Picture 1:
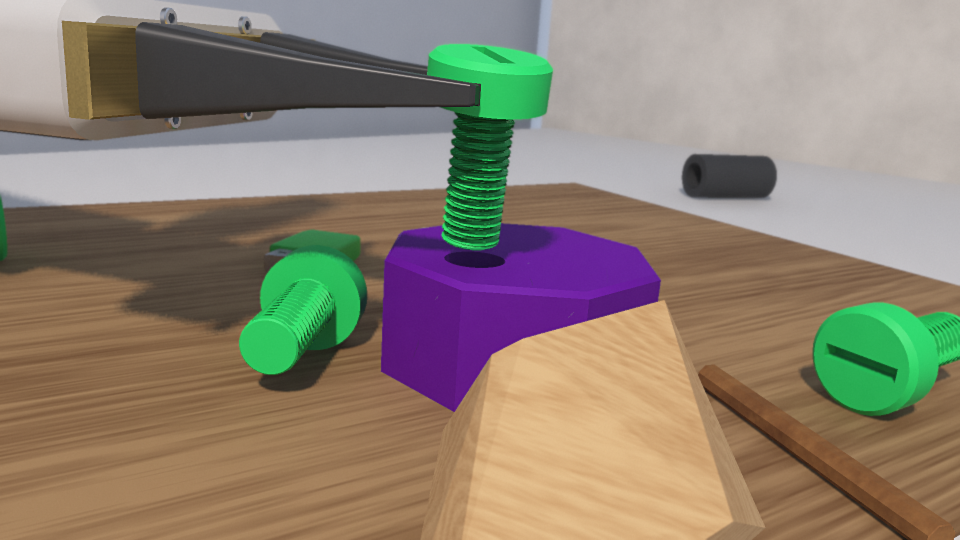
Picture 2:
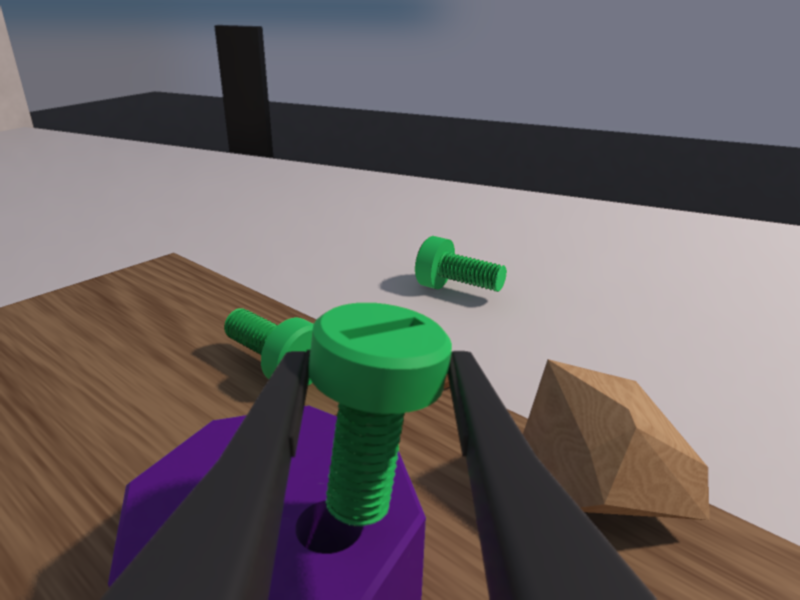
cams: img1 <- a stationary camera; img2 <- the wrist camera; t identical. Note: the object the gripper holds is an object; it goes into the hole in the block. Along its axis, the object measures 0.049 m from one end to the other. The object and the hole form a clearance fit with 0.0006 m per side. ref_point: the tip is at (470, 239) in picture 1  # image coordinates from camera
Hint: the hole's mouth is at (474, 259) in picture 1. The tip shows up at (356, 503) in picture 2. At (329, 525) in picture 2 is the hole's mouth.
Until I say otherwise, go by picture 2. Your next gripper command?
Swing the object's tail end 8° left and 4° closer to the camera, pivoting on its tip. Shift the object 7.1 mm left. Then slide it straight in.
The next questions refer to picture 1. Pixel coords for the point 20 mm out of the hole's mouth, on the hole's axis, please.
(479, 188)
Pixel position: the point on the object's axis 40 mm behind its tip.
(487, 90)
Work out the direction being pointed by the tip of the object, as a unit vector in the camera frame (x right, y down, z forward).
[-0.11, 0.90, 0.42]
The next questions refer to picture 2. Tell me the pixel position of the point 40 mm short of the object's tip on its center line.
(378, 362)
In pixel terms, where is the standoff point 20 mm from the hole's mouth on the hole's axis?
(326, 465)
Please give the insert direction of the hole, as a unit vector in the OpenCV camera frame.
[-0.01, 0.88, 0.47]
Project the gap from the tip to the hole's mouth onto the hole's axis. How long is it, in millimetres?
7.3 mm
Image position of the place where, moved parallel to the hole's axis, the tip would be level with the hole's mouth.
(357, 524)
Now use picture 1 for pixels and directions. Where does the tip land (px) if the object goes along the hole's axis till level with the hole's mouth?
(468, 265)
